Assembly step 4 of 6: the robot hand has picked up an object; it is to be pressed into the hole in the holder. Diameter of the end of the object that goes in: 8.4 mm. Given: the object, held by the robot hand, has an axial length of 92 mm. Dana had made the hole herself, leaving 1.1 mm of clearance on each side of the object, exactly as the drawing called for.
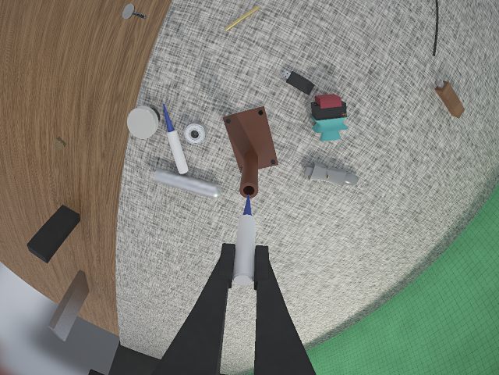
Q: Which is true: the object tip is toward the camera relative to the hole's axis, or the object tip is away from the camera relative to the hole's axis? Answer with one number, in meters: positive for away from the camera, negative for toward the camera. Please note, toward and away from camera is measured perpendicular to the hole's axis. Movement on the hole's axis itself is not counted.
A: +0.001
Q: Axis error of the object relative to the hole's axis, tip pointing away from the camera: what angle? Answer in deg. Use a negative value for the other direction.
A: 0
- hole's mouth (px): [248, 190]
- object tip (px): [248, 195]
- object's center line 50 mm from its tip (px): [246, 233]
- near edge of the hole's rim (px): [249, 185]
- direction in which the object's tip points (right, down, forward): [0.05, -0.52, 0.86]
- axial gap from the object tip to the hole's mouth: 0.006 m
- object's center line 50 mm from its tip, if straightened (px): [246, 233]
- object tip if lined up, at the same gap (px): [248, 194]
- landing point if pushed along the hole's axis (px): [248, 191]
